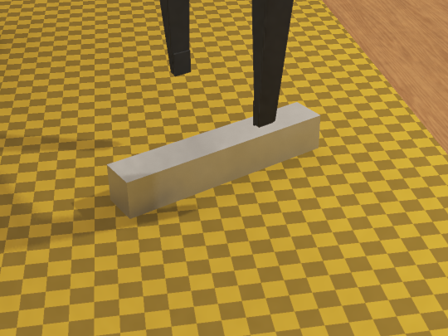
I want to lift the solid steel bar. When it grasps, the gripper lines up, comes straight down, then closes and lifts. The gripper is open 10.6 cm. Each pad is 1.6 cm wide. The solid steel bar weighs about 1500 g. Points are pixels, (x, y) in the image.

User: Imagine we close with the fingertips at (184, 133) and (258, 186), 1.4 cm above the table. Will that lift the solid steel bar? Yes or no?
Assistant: Yes
